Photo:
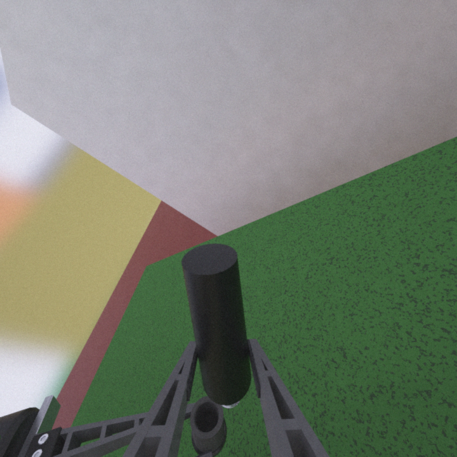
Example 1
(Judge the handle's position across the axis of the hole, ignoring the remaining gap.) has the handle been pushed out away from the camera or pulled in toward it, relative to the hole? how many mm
pulled in toward the camera, 5.5 mm

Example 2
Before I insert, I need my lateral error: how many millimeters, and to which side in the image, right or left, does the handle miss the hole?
16.2 mm, right

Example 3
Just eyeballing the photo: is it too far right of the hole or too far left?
It's too far right.

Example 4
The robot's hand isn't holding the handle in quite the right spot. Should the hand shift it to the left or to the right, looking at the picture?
It should shift it to the left.

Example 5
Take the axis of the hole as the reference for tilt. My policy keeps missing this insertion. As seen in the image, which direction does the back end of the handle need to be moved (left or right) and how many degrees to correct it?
Right, 3 degrees

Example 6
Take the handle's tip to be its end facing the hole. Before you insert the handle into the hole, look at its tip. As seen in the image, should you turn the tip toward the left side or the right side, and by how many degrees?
The left side, 3 degrees
